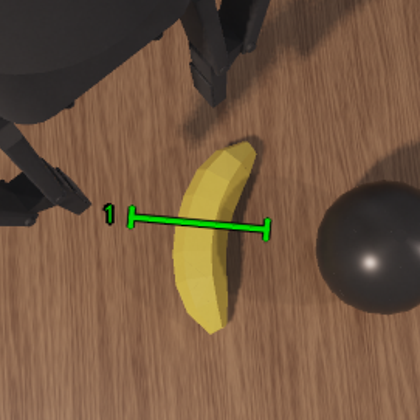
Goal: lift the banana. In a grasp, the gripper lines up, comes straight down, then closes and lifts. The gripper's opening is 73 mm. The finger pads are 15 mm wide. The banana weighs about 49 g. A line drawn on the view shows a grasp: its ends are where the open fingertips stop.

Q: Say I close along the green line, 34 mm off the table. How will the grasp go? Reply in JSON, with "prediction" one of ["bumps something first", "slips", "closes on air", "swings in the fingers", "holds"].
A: {"prediction": "closes on air"}
